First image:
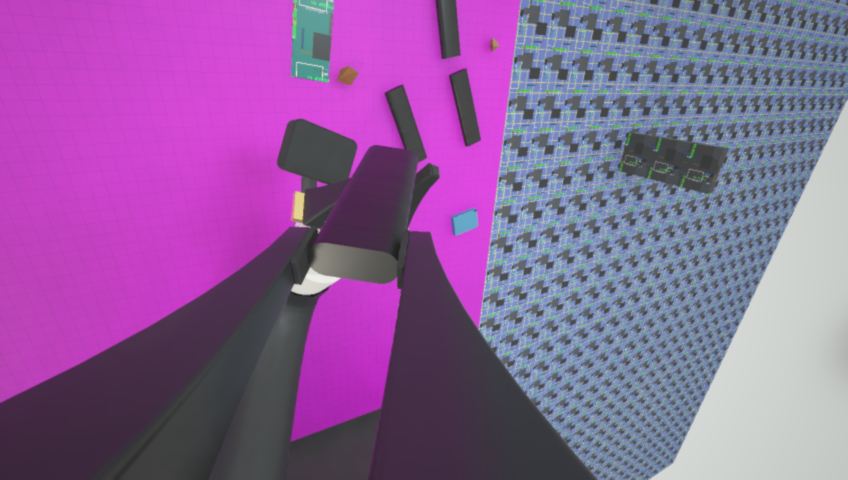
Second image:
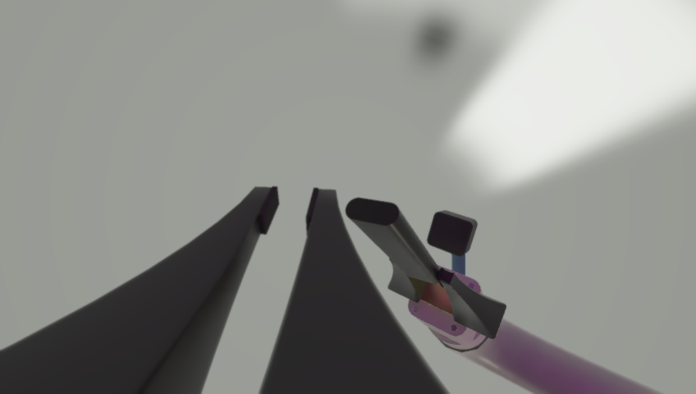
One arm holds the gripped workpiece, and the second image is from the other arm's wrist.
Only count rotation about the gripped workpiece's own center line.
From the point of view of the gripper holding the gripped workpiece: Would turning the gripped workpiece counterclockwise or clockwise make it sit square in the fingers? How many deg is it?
Counterclockwise, 7°
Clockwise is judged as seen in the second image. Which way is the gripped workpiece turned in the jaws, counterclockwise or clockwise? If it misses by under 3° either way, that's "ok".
Counterclockwise
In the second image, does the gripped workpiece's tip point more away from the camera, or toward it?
Toward
